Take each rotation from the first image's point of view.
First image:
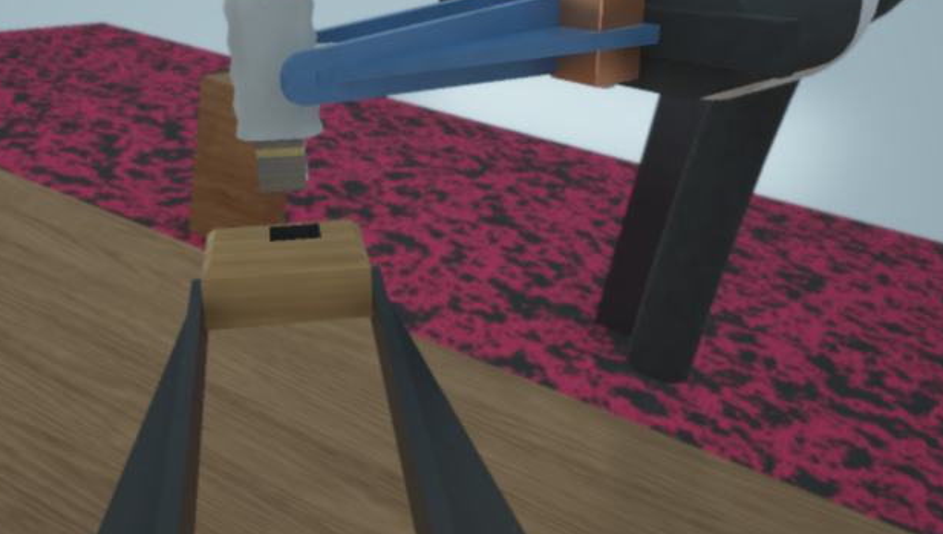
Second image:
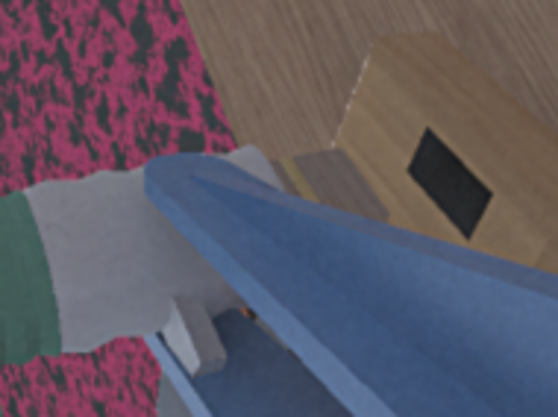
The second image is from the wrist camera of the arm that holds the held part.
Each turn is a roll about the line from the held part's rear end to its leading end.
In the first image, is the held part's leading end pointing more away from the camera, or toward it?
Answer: Away

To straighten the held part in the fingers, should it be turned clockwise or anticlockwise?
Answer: Anticlockwise

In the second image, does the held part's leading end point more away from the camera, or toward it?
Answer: Away

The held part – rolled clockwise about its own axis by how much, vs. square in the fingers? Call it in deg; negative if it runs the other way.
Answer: 30
